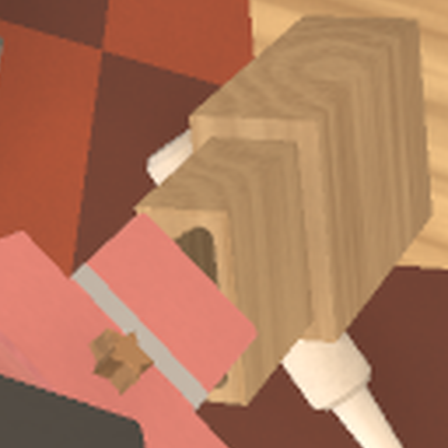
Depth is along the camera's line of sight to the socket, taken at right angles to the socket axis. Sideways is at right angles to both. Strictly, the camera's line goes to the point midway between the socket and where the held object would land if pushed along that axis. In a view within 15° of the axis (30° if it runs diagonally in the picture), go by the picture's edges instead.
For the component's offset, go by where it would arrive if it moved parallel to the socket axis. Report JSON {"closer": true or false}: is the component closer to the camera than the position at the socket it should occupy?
{"closer": true}
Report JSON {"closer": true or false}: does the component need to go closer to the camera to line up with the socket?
{"closer": false}
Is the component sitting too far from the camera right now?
No
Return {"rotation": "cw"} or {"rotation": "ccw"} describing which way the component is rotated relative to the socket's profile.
{"rotation": "ccw"}
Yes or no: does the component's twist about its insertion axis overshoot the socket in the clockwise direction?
No
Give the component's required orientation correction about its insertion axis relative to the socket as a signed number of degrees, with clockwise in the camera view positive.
43°
